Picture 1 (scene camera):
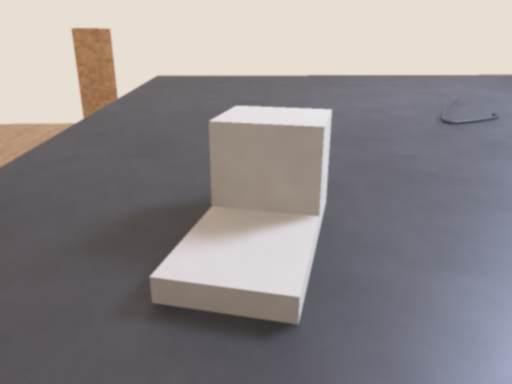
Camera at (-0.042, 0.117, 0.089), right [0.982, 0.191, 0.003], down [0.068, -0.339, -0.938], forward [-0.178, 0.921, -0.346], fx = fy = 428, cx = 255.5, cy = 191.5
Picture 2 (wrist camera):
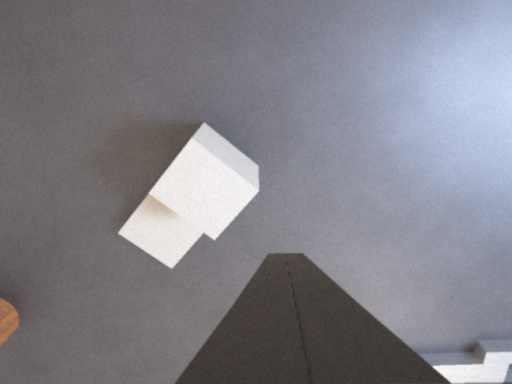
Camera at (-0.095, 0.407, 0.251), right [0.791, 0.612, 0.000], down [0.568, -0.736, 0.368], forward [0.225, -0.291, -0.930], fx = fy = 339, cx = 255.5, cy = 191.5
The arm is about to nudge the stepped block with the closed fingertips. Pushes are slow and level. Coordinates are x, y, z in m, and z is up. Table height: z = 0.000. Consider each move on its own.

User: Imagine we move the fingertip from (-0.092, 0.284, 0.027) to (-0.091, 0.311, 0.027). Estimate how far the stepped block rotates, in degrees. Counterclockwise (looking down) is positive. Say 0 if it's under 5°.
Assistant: -15

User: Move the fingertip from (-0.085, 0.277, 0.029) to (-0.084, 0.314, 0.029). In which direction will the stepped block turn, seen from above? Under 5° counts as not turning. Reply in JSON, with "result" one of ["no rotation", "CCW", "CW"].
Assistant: {"result": "CW"}

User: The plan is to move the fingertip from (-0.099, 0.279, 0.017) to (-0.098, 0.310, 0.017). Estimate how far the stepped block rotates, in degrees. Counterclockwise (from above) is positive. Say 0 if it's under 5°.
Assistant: -22

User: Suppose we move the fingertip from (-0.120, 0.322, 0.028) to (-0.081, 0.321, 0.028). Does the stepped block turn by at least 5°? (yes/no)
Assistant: yes

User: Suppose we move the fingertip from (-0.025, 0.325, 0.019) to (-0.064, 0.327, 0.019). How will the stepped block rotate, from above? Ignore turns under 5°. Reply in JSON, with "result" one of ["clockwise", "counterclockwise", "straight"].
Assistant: {"result": "counterclockwise"}

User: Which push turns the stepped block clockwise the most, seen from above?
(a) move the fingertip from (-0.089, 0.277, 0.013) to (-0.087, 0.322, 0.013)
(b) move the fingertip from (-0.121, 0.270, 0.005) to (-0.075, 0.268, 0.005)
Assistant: (a)
